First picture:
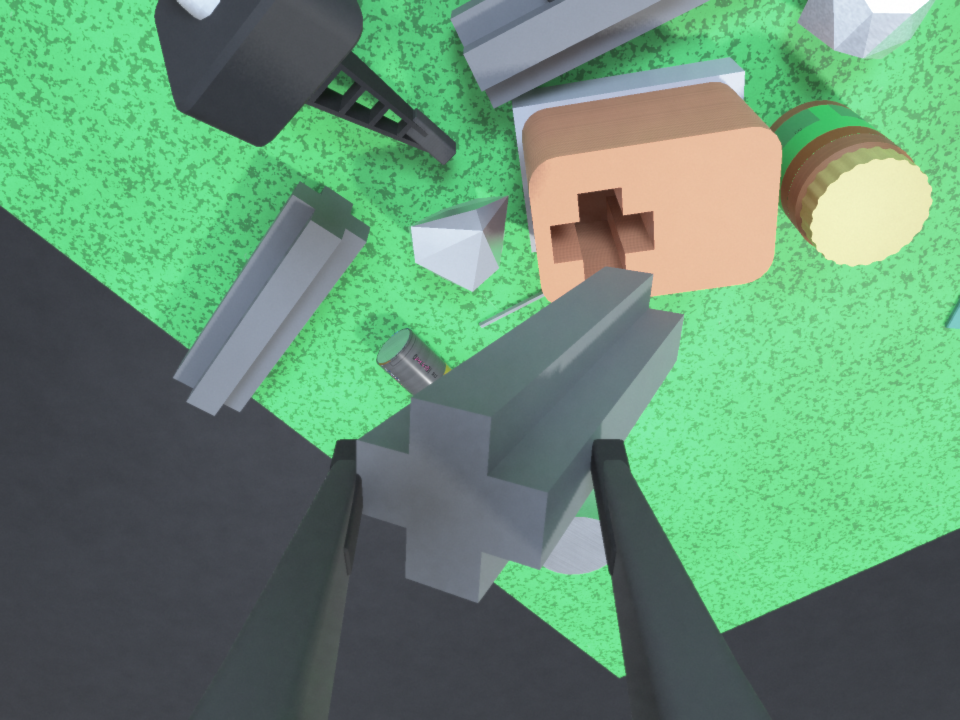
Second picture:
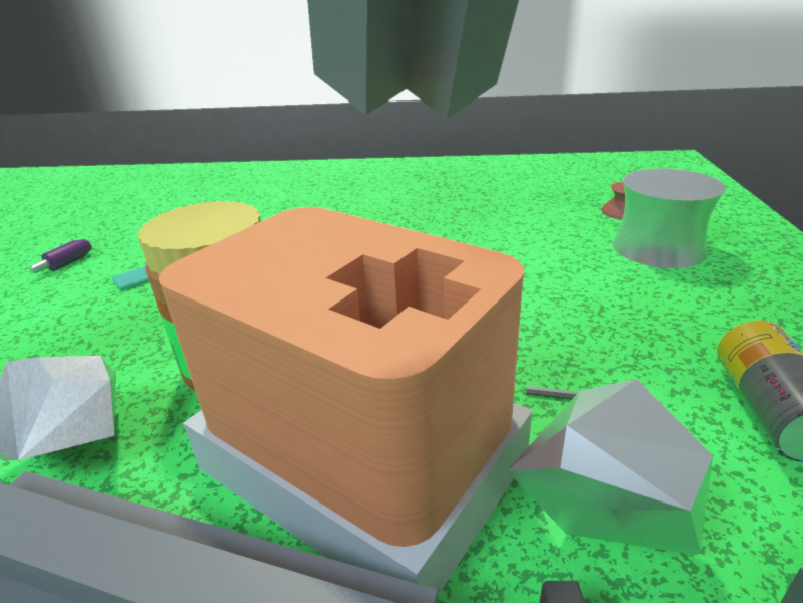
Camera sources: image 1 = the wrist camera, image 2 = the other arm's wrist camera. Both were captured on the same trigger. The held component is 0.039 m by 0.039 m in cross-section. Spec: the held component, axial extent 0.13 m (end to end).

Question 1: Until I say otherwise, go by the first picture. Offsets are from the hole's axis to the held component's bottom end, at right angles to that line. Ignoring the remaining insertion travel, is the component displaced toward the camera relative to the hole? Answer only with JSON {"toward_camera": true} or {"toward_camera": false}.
{"toward_camera": false}
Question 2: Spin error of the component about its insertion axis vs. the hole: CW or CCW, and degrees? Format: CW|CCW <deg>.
CW 9
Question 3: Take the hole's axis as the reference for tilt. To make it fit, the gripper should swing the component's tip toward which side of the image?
Left
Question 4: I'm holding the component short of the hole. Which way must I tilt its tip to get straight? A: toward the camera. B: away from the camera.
A
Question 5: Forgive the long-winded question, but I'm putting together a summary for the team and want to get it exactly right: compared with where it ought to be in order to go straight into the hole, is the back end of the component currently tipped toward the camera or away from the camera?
Toward
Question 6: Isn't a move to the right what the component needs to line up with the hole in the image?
Yes
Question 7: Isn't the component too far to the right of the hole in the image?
No
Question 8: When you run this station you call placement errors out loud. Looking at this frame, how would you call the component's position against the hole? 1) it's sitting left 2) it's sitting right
1
